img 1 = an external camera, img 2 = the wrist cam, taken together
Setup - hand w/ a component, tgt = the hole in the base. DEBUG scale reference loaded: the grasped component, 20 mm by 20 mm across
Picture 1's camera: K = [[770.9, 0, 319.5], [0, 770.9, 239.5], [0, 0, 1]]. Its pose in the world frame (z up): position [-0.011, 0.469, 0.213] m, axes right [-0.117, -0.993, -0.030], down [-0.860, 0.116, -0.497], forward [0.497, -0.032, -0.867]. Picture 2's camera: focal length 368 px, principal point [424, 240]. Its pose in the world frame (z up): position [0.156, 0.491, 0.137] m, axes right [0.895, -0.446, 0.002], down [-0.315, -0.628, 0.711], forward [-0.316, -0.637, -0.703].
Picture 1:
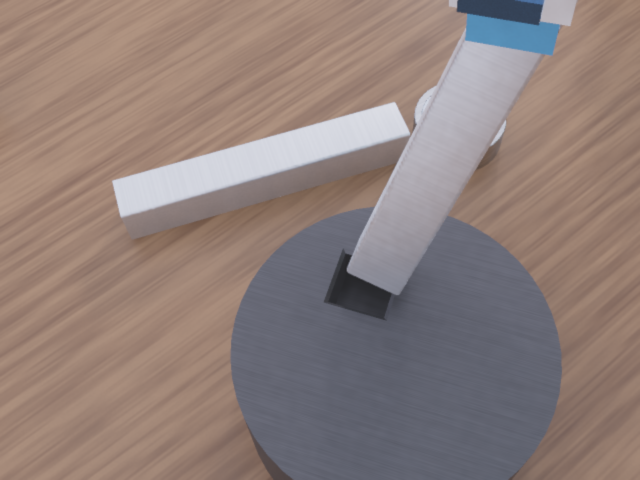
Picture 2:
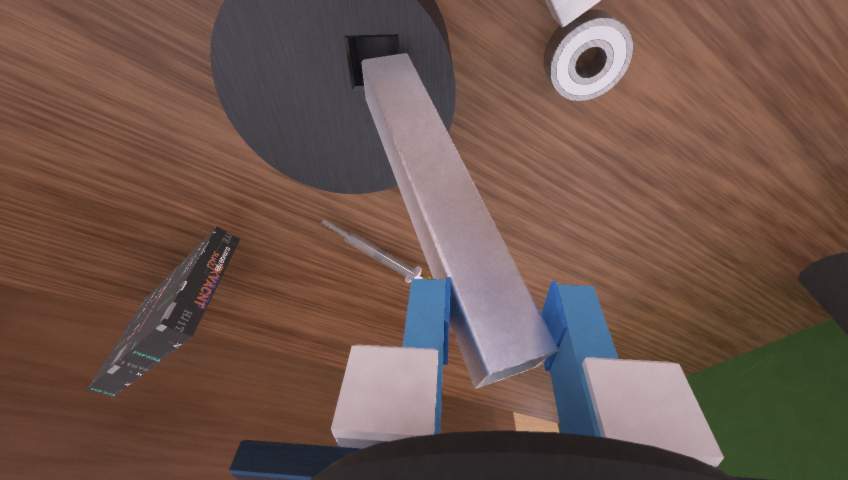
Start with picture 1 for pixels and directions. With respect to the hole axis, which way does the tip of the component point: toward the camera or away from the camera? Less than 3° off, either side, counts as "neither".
Toward

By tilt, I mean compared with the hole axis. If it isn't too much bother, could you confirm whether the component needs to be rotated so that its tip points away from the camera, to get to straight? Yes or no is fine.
Yes

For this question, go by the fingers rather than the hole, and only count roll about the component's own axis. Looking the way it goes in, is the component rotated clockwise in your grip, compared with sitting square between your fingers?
Yes

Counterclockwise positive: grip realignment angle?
+5.2°

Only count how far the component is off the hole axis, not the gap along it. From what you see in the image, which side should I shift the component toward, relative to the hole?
The left

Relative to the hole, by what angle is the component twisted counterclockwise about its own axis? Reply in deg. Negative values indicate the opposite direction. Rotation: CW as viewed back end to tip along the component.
-1.6

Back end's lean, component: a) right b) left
a

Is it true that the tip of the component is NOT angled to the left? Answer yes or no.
no

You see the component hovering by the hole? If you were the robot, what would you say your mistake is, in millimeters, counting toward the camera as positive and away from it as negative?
-4 mm

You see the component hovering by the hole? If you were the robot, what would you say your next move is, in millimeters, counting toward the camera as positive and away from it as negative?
+4 mm
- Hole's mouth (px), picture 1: [364, 283]
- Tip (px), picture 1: [379, 264]
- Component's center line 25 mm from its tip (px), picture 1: [406, 216]
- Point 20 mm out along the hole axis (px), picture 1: [365, 256]
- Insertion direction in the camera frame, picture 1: [0.03, 0.50, 0.87]
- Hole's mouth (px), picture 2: [374, 63]
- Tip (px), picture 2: [386, 78]
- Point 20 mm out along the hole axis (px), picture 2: [369, 82]
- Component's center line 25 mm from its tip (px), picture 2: [402, 115]
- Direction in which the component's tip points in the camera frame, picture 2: [-0.31, -0.82, 0.48]
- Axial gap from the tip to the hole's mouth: 7 mm
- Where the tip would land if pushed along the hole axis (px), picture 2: [387, 72]
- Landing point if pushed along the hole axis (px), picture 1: [378, 273]
